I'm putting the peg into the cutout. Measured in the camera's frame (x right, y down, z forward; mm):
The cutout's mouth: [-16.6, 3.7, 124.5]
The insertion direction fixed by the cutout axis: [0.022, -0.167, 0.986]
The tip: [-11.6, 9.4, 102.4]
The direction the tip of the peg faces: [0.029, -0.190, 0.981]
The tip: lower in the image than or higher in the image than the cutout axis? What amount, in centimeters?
lower, 0.2 cm

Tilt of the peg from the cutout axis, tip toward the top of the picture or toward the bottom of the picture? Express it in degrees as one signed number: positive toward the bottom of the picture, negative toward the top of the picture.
-1

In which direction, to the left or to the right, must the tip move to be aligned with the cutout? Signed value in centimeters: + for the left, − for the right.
0.5
